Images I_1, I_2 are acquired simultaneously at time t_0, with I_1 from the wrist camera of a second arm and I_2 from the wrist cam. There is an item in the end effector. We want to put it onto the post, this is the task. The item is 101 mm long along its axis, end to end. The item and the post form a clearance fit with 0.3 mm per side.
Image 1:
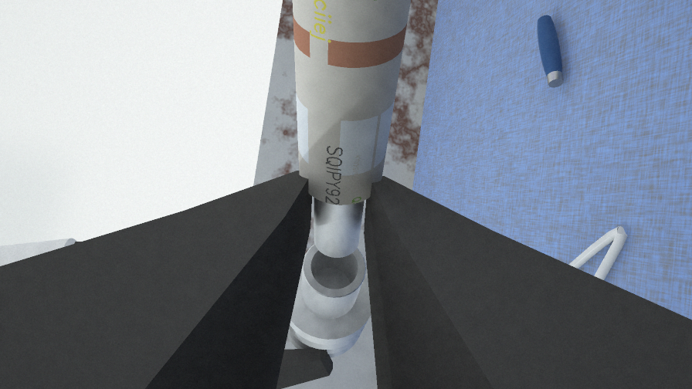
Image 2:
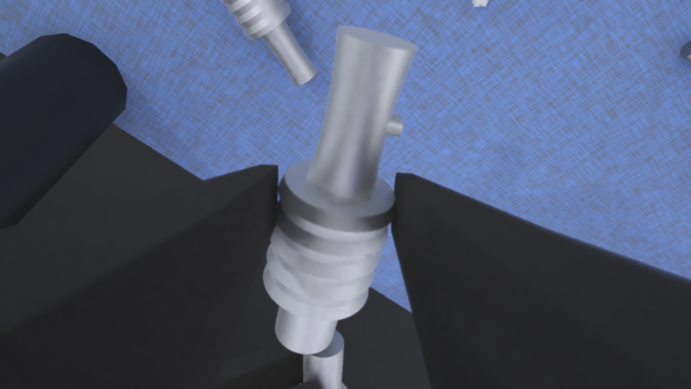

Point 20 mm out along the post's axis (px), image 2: (325, 297)
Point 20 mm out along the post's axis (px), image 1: (334, 272)
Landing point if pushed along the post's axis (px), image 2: (304, 341)

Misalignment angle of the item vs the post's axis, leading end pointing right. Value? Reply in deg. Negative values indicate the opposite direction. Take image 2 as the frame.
-10

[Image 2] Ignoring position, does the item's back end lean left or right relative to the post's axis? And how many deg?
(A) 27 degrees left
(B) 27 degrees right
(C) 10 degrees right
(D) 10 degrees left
C

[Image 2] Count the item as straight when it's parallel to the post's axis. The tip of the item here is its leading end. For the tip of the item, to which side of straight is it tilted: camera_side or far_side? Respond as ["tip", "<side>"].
["tip", "far_side"]

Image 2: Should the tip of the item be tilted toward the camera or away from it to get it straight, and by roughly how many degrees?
Toward the camera, 4°
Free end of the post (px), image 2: (323, 341)
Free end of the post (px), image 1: (336, 238)
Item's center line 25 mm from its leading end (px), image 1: (329, 292)
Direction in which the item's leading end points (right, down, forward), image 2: [-0.22, 0.85, 0.48]
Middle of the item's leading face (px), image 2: (304, 330)

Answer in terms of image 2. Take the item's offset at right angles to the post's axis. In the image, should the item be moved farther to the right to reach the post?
Yes
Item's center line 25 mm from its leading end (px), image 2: (317, 276)
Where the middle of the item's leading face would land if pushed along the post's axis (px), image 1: (335, 257)
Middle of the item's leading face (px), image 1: (334, 266)

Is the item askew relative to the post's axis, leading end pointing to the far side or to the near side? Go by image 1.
Near side

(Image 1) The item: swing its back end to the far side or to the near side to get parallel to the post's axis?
Near side
